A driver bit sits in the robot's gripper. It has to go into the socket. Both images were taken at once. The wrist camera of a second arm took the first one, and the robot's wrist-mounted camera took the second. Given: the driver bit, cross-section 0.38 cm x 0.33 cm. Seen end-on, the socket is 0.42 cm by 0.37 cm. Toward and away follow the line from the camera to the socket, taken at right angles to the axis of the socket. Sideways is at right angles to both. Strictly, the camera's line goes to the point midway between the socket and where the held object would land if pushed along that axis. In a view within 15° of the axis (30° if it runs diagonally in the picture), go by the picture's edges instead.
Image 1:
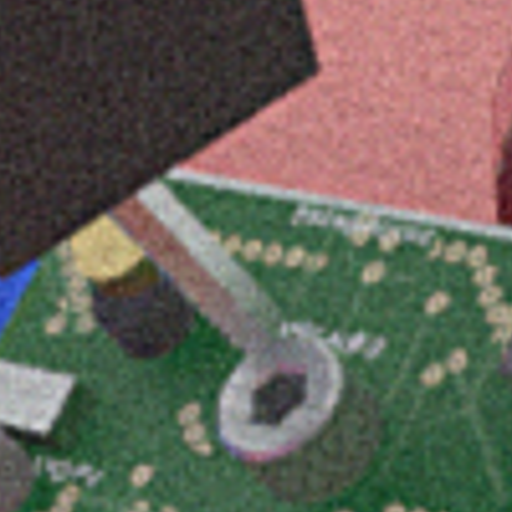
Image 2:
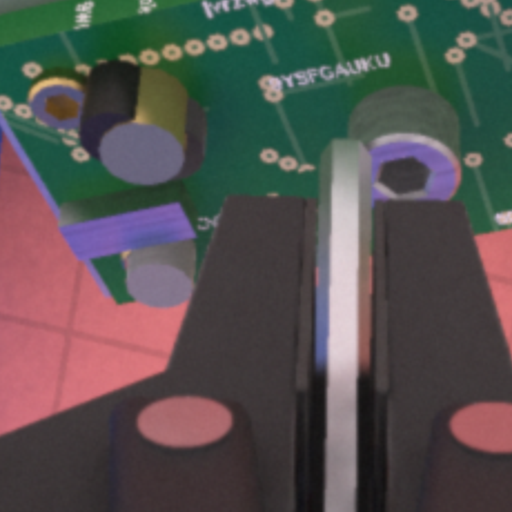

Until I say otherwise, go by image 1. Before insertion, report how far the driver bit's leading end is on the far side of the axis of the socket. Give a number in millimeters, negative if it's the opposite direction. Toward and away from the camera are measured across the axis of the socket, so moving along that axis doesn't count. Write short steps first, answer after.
Image 1: tip at (259, 330), socket at (274, 394)
Image 2: tip at (345, 153), socket at (404, 179)
Let g be the gap along the axis, d the offset away from image 1's camera, and s the offset to the right in image 1
s ≈ 2.0 mm
In image 1 it looks 3.4 mm out along the axis: 0.72 g + 0.69 d = 3.4
In image 2 it looks -4.3 mm across the axis (right is positive): -0.98 d + 0.18 s = -4.3
Solving: g = 0.2 mm, d = 4.8 mm
So: 4.8
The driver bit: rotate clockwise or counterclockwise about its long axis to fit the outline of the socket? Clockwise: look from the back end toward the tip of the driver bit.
Counterclockwise
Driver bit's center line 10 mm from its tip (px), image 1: (172, 239)
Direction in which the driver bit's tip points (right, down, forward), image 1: [0.46, 0.42, 0.79]
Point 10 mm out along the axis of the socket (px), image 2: (405, 277)
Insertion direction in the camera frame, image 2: [-0.01, -0.82, 0.57]
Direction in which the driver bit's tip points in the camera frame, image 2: [-0.01, -0.82, 0.57]
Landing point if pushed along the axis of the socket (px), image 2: (345, 152)
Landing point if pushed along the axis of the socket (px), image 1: (260, 331)
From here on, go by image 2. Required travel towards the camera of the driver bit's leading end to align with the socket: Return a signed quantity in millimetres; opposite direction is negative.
-2.7
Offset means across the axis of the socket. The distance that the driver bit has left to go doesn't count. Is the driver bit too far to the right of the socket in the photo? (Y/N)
N
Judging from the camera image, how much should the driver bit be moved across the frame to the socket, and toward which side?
4.4 mm toward the right
